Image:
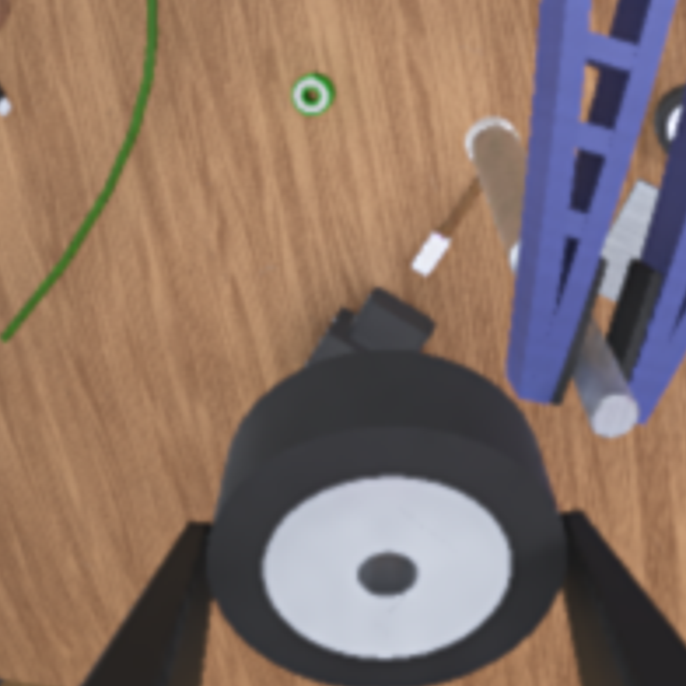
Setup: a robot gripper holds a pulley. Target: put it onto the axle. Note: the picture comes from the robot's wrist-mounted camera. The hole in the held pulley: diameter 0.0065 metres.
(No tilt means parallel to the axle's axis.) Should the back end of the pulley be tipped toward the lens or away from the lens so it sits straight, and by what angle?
Away from the lens, 2°

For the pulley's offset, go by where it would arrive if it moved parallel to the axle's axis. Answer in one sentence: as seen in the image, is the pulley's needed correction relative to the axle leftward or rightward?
Its needed correction is rightward.

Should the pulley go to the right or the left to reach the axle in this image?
The right

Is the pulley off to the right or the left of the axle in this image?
The left
